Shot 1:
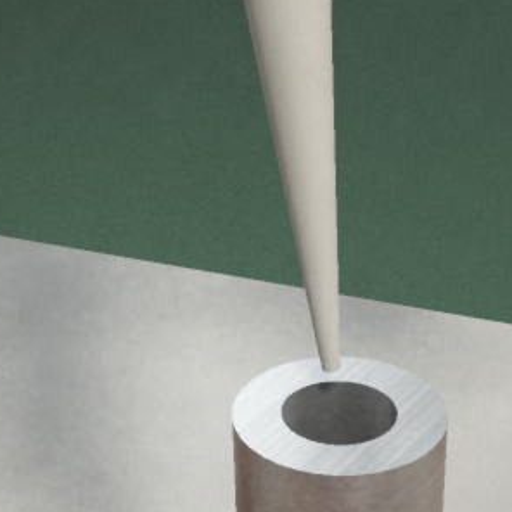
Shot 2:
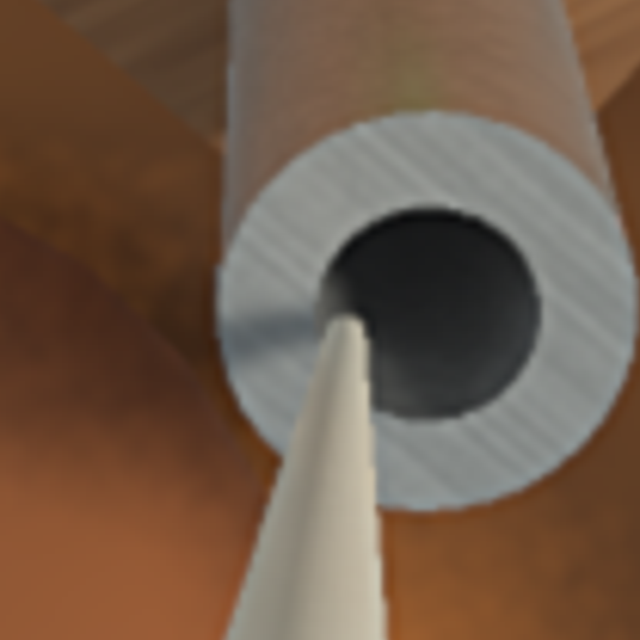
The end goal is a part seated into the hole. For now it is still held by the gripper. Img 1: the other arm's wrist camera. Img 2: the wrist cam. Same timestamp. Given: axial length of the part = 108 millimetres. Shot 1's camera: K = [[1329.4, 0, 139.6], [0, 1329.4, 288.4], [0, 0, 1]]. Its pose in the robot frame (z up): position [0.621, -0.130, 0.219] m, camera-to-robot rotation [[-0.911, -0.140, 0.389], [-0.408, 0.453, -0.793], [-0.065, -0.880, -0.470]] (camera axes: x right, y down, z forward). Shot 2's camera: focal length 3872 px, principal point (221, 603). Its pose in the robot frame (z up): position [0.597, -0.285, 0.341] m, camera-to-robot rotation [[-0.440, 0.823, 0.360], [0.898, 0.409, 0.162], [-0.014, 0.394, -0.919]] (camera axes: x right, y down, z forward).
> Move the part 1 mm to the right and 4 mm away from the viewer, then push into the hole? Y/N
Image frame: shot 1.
No. That move goes the wrong way. Swing the part's back end 6° to the right and 3° toward the viewer, pivoting on its tip. Move the part 1 mm to the right and 4 mm toward the viewer. Then push it straight in.
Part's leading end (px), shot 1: (331, 368)
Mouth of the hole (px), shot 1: (338, 411)
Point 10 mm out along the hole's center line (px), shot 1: (339, 332)
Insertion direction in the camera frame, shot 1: [0.07, 0.88, 0.47]
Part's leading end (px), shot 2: (345, 333)
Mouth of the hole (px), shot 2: (427, 315)
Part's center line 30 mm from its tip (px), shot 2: (312, 596)
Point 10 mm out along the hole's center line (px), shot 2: (434, 377)
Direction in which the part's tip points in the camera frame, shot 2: [0.08, -0.48, 0.87]
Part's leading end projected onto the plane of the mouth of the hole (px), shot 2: (344, 316)
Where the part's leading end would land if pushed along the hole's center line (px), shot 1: (331, 389)
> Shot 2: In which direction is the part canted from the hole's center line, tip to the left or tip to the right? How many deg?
Right, 4°
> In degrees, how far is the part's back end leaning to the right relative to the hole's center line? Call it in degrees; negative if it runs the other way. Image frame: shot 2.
-4
